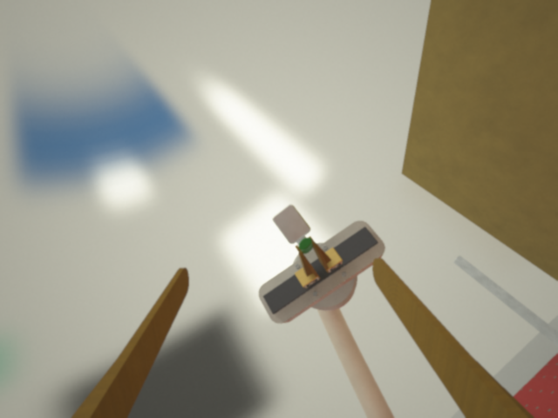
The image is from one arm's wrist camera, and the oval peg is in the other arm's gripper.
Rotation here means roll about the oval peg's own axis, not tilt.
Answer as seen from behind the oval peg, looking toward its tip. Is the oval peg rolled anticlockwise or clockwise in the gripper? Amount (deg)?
6° clockwise
